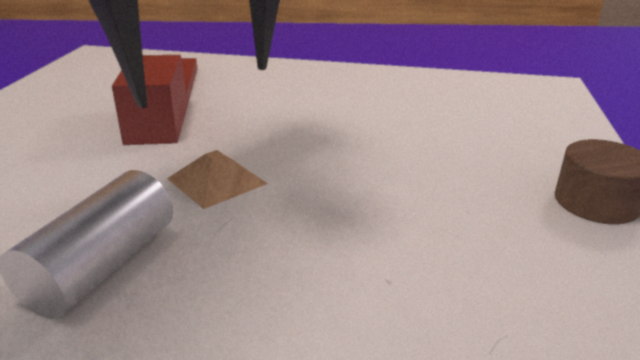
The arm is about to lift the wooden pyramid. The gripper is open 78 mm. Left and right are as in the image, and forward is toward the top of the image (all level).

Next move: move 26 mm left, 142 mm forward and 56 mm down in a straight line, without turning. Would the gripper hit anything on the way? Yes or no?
Yes
